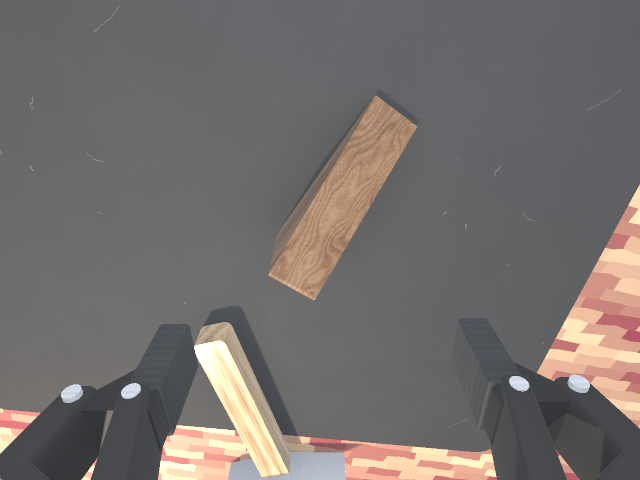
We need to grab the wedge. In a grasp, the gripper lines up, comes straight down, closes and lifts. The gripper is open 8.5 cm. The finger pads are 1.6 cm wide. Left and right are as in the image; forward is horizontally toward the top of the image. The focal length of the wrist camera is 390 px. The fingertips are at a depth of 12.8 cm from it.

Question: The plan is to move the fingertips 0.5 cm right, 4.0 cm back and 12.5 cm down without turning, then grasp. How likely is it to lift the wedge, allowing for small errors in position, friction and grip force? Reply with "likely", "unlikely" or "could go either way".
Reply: unlikely

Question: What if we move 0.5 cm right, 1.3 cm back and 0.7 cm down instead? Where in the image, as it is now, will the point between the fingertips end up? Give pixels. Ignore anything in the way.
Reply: [337, 357]

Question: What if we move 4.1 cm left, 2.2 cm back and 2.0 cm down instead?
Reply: [220, 350]

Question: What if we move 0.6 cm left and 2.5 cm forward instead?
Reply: [302, 278]

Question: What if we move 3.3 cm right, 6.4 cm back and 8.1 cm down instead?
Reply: [376, 331]
